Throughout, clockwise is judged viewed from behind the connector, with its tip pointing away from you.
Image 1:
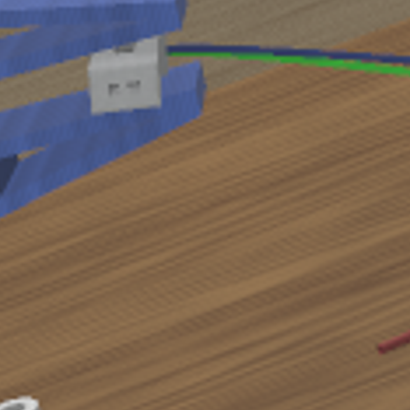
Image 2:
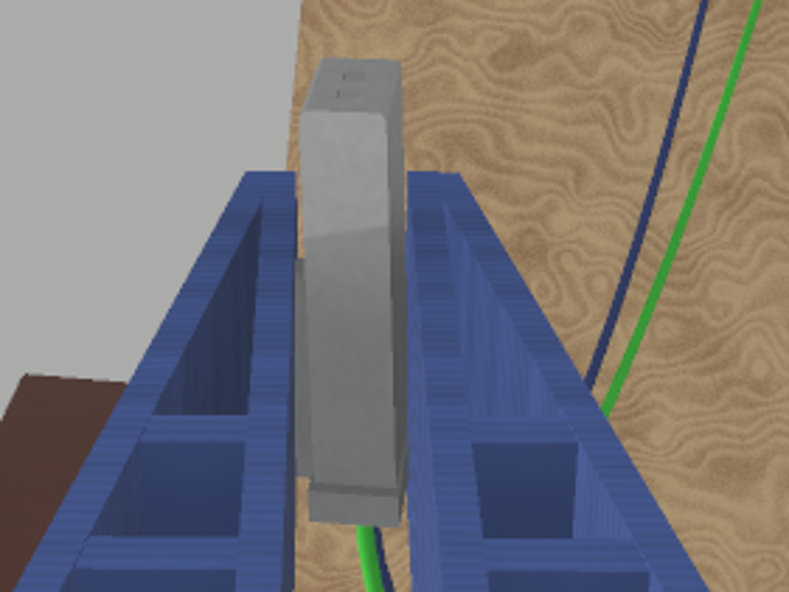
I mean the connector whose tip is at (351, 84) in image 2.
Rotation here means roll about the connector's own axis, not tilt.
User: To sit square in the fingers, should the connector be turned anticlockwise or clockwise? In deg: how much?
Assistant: 8° clockwise
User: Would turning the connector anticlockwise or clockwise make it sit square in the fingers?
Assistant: clockwise
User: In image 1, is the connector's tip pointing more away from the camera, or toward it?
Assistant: toward
